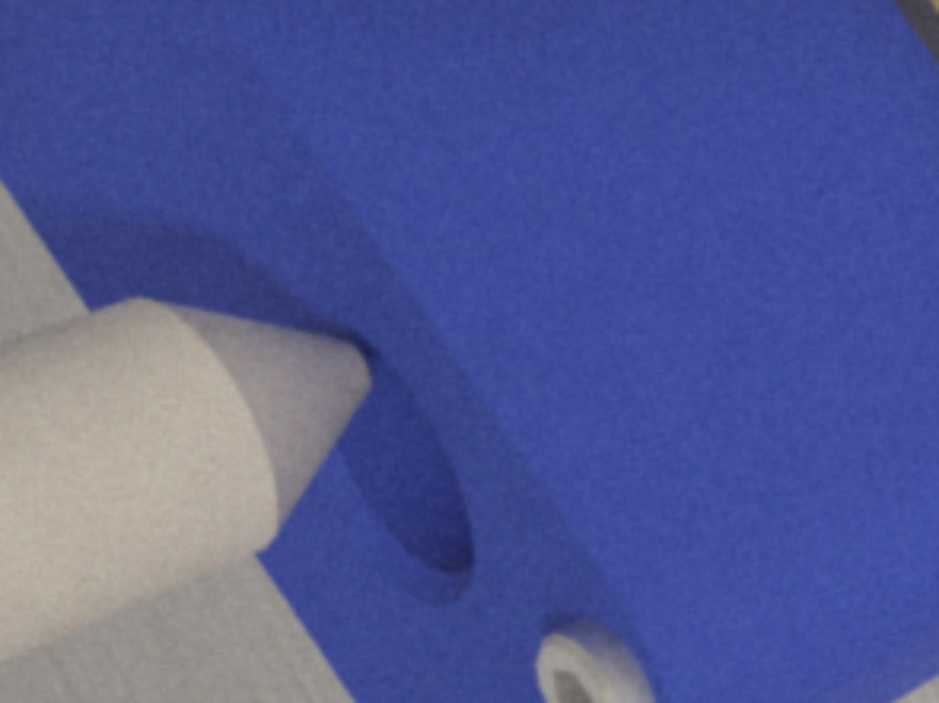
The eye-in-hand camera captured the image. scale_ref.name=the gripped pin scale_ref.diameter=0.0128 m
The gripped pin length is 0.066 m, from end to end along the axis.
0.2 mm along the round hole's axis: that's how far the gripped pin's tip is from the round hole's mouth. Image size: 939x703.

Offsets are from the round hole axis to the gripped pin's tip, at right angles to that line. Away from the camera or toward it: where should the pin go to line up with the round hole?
Away from it
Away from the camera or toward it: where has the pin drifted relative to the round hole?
Toward it
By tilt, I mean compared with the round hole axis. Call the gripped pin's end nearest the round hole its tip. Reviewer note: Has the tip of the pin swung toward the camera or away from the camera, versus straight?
The tip has swung 2° away from the camera.
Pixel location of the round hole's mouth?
[377, 463]
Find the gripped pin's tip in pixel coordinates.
[352, 366]
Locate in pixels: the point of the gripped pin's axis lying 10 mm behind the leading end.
[141, 447]
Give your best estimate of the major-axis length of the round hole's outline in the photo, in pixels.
271 px
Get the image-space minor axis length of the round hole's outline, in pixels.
109 px
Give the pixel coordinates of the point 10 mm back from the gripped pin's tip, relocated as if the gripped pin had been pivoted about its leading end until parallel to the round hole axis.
[139, 447]
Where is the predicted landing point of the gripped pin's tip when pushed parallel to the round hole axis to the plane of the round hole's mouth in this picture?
[356, 365]
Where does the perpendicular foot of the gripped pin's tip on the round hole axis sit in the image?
[373, 464]
